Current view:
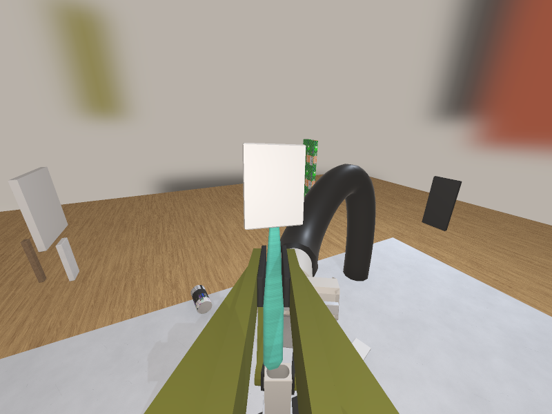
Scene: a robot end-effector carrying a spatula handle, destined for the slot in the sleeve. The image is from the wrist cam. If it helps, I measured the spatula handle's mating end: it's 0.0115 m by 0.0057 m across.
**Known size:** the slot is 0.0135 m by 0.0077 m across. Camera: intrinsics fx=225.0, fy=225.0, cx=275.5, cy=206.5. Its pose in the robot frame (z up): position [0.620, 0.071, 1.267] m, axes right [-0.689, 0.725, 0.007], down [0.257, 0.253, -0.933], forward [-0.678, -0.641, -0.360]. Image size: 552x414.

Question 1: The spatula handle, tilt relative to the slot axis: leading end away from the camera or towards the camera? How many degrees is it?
towards, 11 deg
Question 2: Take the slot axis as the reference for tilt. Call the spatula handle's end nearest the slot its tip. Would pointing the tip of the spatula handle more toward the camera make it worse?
Yes
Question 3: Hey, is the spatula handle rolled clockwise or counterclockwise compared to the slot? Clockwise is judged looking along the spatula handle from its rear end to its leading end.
counterclockwise
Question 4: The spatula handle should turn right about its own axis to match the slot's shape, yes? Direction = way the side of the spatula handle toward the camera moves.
no
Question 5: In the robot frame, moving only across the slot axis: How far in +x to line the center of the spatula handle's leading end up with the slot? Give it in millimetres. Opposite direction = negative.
-2
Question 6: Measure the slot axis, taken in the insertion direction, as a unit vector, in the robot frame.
[-0.02, -0.02, -1.00]
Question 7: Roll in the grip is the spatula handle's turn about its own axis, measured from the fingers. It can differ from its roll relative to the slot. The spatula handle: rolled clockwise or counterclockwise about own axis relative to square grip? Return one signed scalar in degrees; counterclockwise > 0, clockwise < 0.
18
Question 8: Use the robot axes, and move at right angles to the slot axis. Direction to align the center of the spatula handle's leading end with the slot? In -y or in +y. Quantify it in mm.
+y, 2 mm
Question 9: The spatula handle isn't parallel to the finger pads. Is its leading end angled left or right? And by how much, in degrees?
0 deg
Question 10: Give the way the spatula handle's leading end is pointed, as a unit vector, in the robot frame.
[0.12, 0.11, -0.99]
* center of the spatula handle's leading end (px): [273, 366]
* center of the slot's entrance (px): [277, 371]
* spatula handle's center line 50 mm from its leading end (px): [273, 288]
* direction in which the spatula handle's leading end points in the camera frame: [-0.01, 0.98, 0.21]
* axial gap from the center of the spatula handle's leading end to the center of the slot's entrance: 4 mm
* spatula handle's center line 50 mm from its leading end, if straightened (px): [273, 300]
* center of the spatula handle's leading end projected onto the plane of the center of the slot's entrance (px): [272, 371]
